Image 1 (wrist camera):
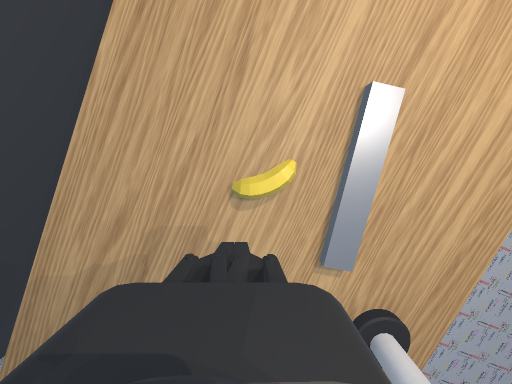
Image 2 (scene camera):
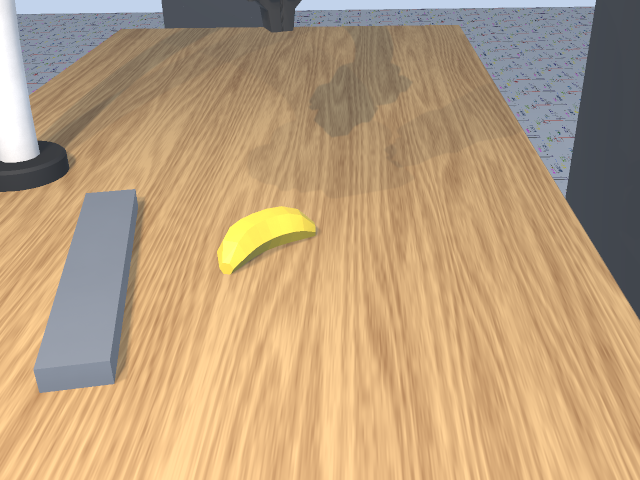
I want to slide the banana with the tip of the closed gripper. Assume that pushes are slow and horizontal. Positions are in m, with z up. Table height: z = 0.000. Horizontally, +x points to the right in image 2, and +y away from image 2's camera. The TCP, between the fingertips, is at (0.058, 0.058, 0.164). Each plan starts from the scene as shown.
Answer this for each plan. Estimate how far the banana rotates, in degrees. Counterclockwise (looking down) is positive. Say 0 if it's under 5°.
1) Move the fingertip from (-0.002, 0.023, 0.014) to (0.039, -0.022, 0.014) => 50
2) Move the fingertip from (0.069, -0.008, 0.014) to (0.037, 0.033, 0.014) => 39
